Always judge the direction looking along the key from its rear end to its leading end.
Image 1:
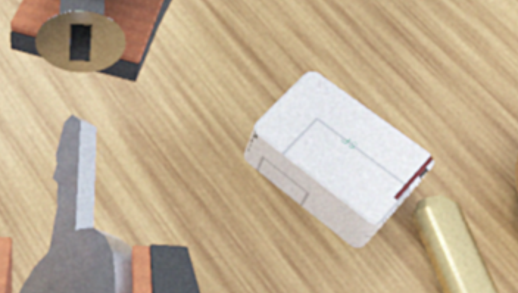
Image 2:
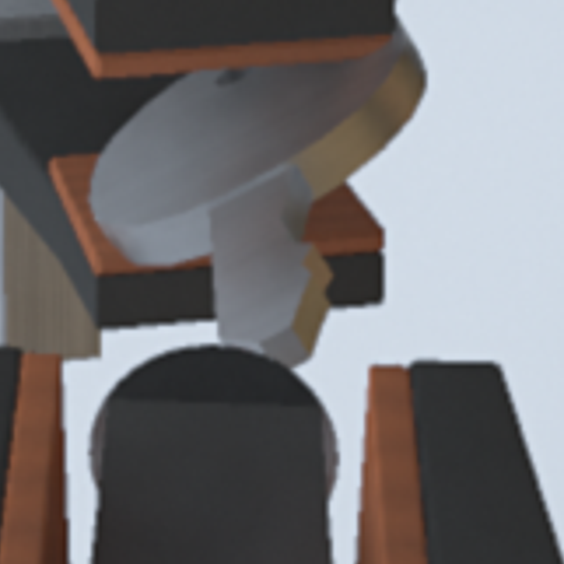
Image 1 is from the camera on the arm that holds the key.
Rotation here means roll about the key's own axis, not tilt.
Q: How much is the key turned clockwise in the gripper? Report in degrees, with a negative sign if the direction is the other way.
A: 31
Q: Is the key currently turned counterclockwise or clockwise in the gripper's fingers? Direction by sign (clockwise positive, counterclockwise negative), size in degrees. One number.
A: 31
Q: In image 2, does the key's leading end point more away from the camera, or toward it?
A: Toward
